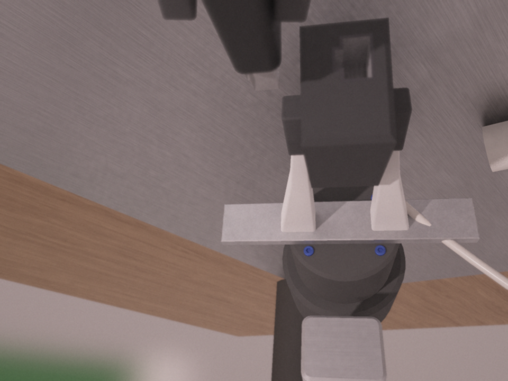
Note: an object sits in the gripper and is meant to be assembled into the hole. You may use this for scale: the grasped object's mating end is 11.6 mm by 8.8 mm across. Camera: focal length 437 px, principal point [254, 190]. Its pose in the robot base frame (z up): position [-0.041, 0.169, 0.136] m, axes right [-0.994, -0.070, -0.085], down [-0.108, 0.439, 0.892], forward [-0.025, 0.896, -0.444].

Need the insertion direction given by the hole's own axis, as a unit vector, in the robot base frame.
[-0.23, 0.94, -0.25]
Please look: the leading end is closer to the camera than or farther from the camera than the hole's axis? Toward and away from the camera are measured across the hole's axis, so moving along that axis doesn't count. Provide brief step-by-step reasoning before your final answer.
Leading end at [267, 70], hole at [357, 57]
Gap along the axis ≈ 1.5 mm
Pushed straight in, it lands at [268, 73]
Its miss has a component of 2.3 px closer to the camera
Scale that way ≈ 3.3 px/mm
Offset = 2.3 / 3.3 = 0.7 mm
Final answer: closer
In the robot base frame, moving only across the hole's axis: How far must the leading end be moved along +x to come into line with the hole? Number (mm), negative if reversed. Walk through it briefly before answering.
Move right ≈ 24.6 mm, along [-0.96, -0.26, -0.11]
Move farther from the camera ≈ 0.7 mm, along [0.17, -0.22, -0.96]
x: 24.6 × -0.96 + 0.7 × 0.17 = -23.5 mm
Final answer: -23.5
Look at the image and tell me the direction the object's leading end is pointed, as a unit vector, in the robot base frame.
[-0.23, 0.94, -0.25]
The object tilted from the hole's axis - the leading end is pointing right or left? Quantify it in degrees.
0 degrees
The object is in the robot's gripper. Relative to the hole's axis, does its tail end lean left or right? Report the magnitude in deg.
0 degrees
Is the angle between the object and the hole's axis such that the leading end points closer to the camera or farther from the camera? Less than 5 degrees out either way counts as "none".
none
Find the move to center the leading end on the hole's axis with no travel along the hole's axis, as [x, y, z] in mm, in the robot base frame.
[-23.5, -6.5, -3.3]
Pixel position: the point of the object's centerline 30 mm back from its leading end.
[244, 3]
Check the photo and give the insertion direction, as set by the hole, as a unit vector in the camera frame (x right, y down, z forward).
[0.18, 0.21, 0.96]
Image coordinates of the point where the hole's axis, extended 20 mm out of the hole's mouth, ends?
[361, 13]
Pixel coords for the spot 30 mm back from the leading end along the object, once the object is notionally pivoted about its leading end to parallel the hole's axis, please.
[245, 3]
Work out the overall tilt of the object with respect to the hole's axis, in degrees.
0 degrees
